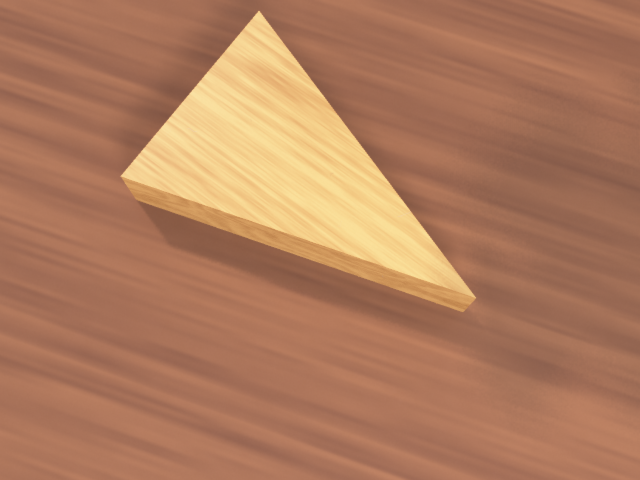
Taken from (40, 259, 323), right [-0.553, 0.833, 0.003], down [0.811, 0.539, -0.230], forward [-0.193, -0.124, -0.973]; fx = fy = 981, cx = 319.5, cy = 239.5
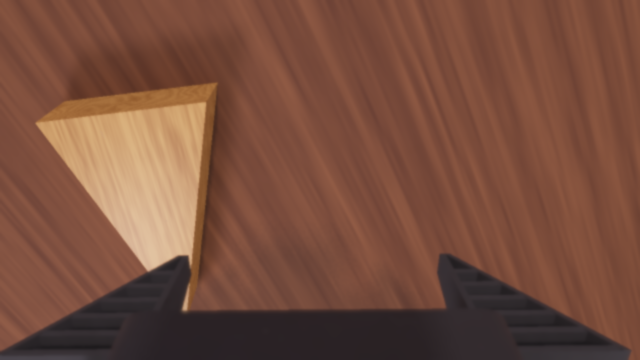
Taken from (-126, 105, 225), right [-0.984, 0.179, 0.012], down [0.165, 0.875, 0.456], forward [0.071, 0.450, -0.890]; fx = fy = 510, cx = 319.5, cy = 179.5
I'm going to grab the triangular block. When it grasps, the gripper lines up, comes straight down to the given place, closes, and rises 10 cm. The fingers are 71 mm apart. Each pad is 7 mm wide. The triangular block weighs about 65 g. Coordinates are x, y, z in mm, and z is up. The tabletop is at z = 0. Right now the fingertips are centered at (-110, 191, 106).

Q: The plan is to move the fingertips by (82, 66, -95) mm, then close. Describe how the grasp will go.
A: It's held firmly, and lifts cleanly.

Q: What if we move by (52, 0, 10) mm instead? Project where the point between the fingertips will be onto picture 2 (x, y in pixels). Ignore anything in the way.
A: (131, 313)

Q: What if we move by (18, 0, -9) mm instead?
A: (254, 256)

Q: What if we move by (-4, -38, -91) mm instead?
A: (305, 56)

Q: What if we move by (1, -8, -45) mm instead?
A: (307, 171)

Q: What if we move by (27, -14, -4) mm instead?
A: (213, 231)

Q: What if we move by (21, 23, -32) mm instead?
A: (268, 271)

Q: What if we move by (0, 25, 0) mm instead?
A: (329, 329)
